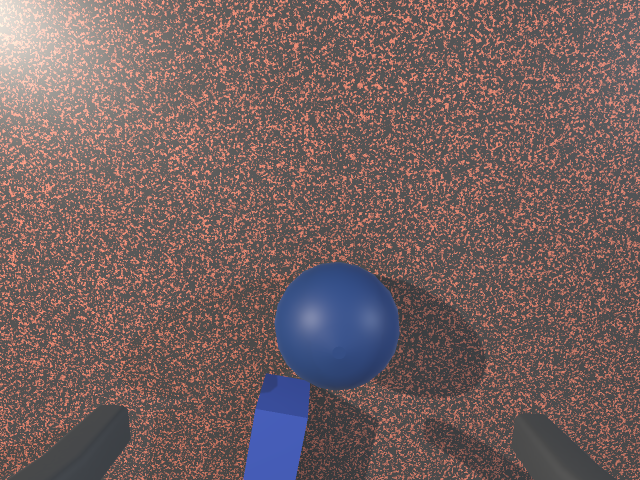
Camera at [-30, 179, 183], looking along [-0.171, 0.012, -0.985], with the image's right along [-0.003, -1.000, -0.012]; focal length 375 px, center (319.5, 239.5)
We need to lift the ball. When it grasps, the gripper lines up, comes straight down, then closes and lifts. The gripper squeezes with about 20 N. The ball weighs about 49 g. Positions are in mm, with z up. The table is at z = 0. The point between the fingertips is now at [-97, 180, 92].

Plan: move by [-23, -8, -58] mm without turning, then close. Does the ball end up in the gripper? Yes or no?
No

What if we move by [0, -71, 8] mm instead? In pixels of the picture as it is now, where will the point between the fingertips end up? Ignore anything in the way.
[611, 452]
